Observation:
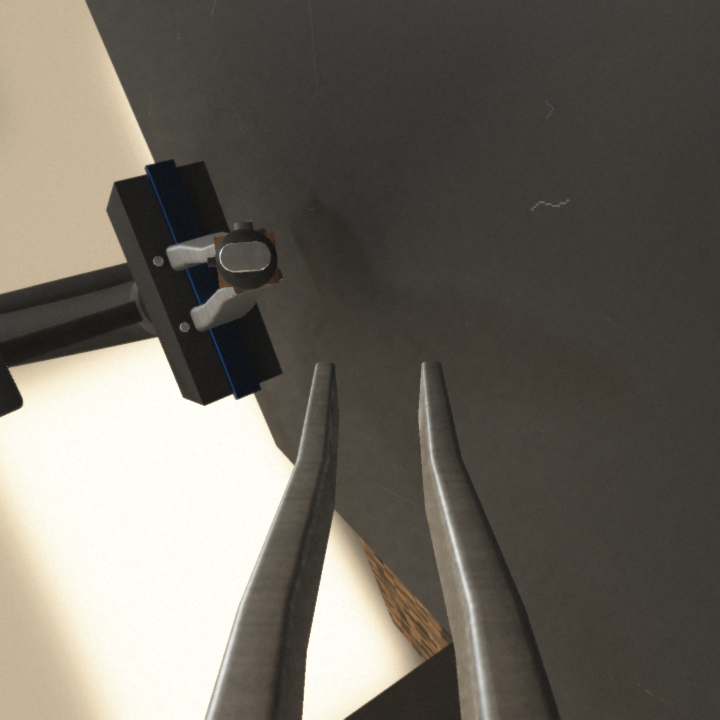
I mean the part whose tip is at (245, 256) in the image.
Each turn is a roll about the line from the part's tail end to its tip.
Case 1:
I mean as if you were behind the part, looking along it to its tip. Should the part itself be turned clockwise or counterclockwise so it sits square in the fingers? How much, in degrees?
clockwise, 14.3°
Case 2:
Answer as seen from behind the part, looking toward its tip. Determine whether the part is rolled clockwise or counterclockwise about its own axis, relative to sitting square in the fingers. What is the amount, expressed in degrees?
counterclockwise, 14.3°
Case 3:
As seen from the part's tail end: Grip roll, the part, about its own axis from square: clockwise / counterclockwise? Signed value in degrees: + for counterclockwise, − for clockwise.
14.3
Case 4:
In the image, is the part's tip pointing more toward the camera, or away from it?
toward
